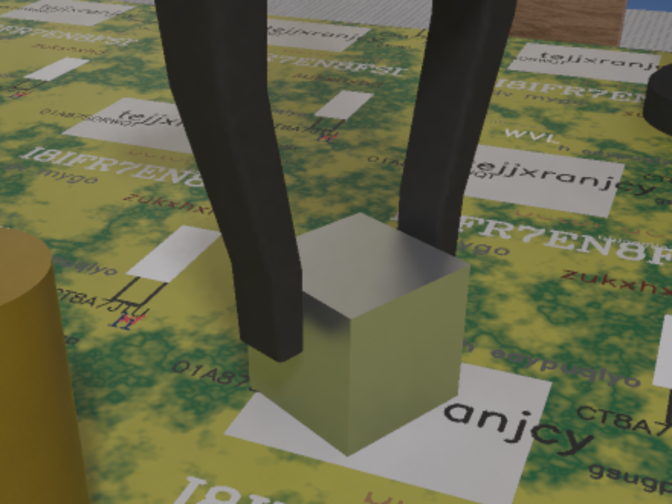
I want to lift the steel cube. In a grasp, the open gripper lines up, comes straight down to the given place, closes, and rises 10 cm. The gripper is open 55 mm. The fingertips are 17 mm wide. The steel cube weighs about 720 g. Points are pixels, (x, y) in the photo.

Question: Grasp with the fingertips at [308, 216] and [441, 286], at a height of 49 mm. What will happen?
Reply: The fingers miss it, and close on air.
